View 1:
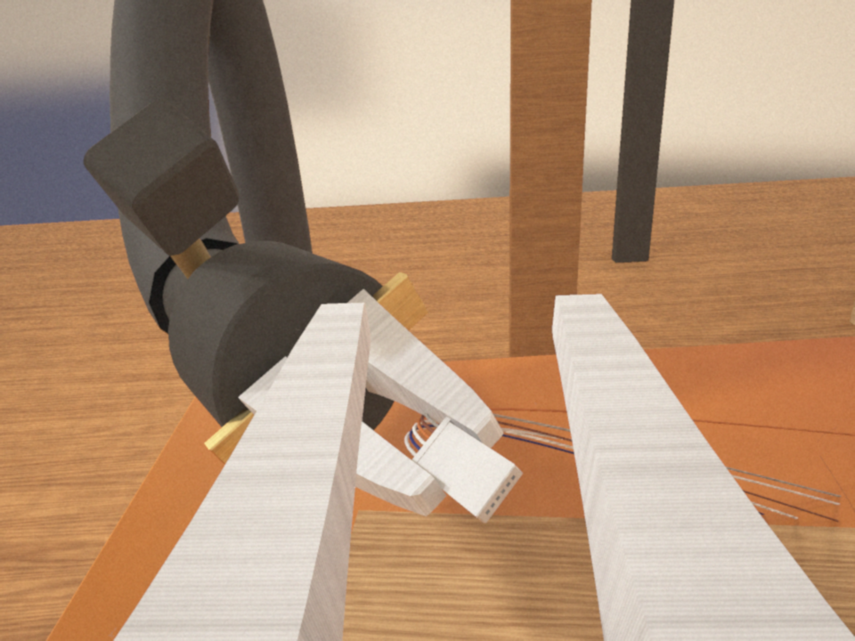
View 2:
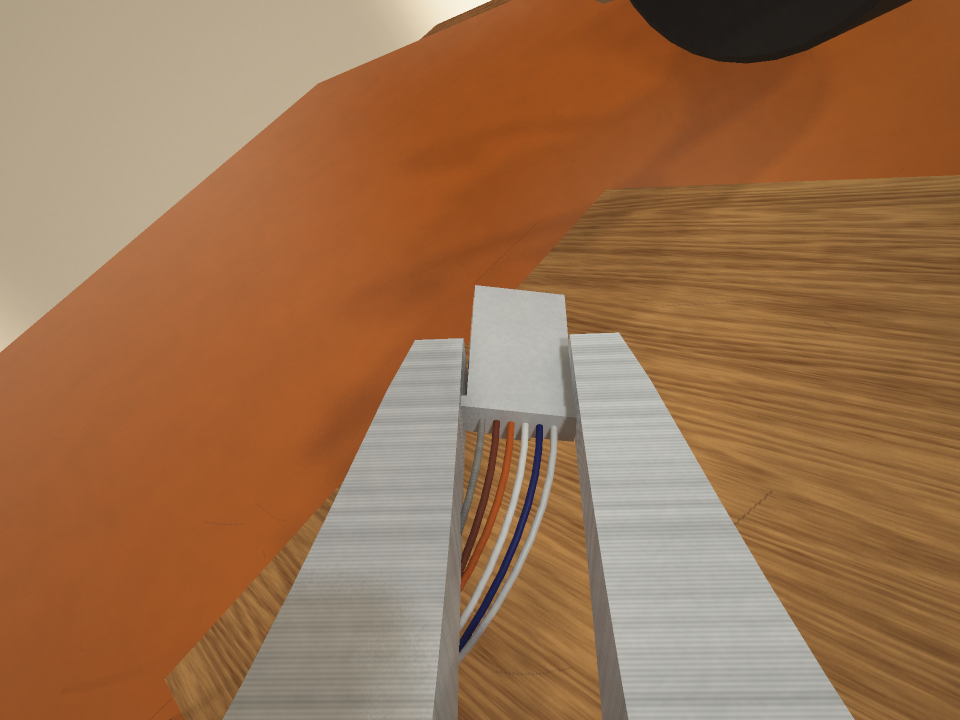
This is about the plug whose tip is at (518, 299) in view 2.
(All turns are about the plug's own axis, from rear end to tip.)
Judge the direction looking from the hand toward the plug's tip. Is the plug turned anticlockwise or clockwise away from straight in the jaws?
clockwise
